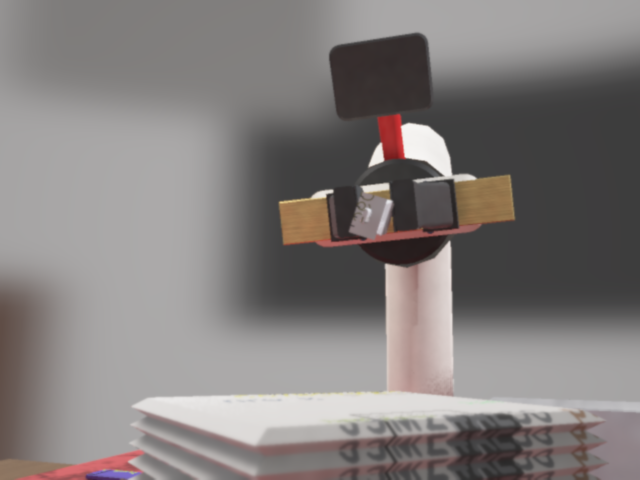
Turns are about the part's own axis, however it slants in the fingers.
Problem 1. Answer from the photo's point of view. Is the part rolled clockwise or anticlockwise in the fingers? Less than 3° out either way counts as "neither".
Clockwise
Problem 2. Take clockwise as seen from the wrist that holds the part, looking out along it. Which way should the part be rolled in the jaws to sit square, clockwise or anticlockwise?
Clockwise
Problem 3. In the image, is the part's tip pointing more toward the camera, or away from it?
Toward
